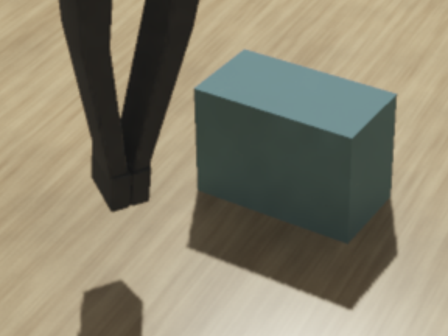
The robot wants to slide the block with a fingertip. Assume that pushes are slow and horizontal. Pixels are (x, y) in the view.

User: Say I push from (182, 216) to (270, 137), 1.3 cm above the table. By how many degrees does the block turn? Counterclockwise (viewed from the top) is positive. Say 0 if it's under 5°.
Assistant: -49
